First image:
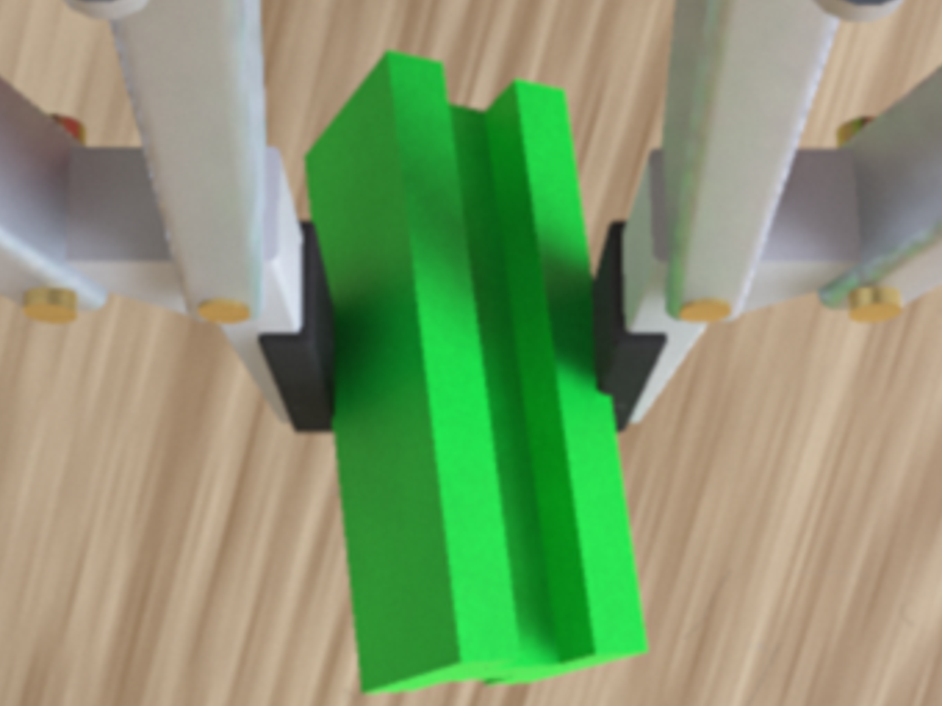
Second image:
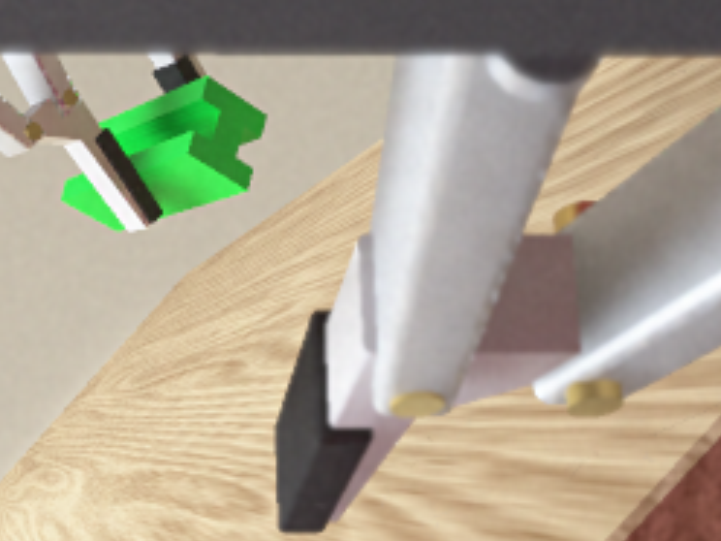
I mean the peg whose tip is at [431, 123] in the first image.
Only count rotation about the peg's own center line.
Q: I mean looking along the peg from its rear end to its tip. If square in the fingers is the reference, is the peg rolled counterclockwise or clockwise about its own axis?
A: clockwise
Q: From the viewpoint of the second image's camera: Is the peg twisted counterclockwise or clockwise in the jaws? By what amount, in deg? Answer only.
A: 29° counterclockwise
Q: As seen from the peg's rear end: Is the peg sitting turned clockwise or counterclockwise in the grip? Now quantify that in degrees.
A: 29° clockwise
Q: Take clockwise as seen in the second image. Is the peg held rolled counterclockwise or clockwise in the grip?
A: counterclockwise
